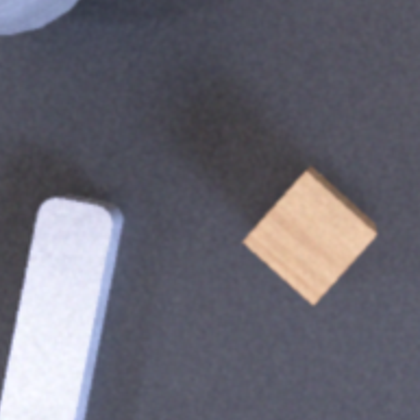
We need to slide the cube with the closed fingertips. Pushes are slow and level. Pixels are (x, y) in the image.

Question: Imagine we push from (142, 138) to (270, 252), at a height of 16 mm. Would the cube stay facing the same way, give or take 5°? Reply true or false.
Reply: false
